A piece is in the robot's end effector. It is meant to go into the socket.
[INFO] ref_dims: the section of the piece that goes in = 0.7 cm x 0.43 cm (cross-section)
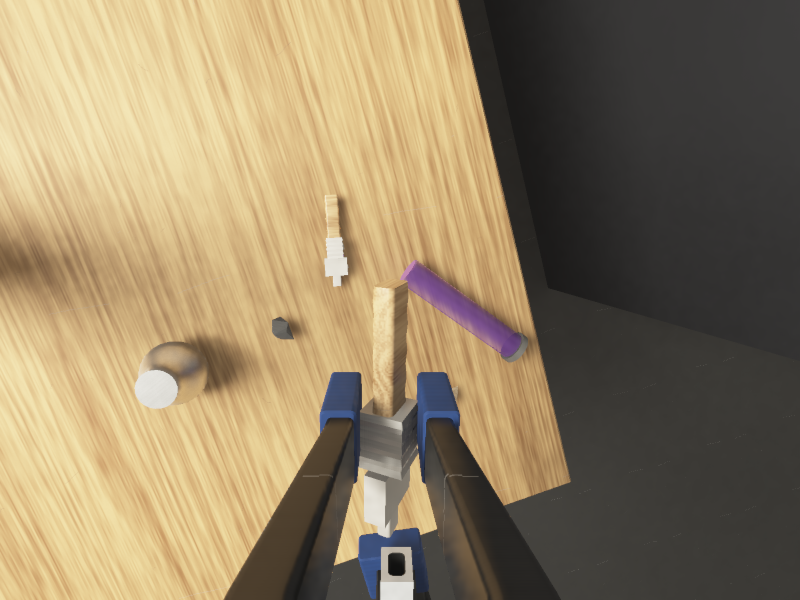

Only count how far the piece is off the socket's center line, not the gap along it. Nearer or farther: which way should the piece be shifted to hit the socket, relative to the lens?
Nearer
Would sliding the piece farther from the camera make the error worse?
Yes
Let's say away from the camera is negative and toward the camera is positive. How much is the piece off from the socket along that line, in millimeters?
-3.1 mm
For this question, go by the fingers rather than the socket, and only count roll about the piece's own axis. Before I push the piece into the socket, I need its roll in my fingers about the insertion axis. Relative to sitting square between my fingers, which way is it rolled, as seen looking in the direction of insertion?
Clockwise
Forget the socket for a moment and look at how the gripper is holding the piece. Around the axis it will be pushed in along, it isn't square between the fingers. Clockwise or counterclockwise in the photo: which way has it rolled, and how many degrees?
clockwise, 24.2 degrees
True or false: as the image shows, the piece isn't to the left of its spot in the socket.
False
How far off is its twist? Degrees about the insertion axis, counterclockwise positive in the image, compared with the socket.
-24.2
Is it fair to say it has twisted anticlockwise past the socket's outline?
No
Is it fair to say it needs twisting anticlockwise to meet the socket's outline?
Yes
